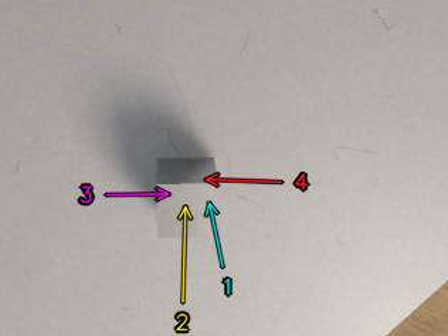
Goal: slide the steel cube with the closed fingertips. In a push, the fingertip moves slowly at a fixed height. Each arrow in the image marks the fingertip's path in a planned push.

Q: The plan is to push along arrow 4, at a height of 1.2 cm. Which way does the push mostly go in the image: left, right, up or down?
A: left

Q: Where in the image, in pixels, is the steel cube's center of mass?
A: [185, 197]

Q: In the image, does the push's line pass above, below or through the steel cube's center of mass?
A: Above it

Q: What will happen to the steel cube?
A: It slides, and turns counterclockwise by about 25° (seen from above).
